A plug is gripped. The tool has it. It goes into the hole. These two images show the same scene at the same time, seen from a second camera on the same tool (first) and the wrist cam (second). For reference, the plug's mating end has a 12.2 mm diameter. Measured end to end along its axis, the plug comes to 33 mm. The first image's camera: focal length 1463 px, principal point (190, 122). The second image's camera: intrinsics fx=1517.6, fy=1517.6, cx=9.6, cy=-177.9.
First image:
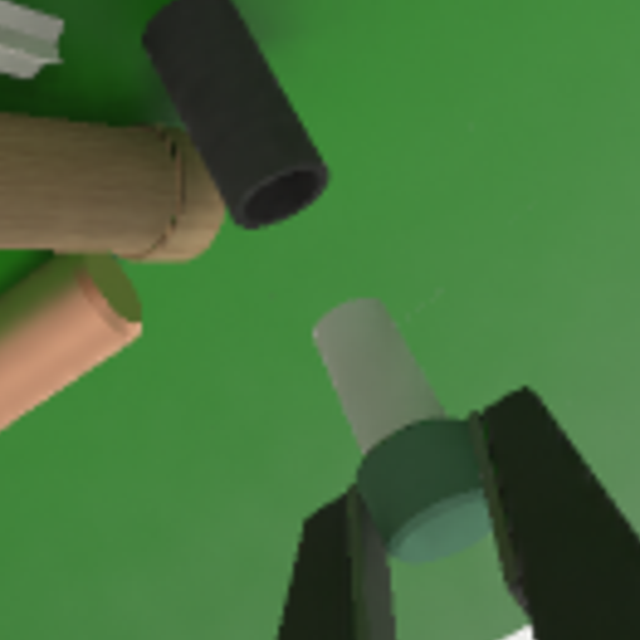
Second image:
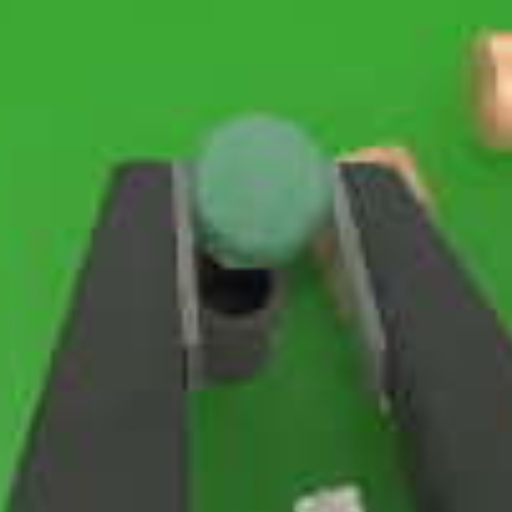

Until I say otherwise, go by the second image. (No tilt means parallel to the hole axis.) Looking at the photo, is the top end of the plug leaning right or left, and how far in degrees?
Right, 2.0°
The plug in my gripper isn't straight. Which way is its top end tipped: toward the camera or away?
Toward the camera.
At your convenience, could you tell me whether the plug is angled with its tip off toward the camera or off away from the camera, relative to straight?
Away
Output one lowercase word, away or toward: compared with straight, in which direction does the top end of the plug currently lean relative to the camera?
toward
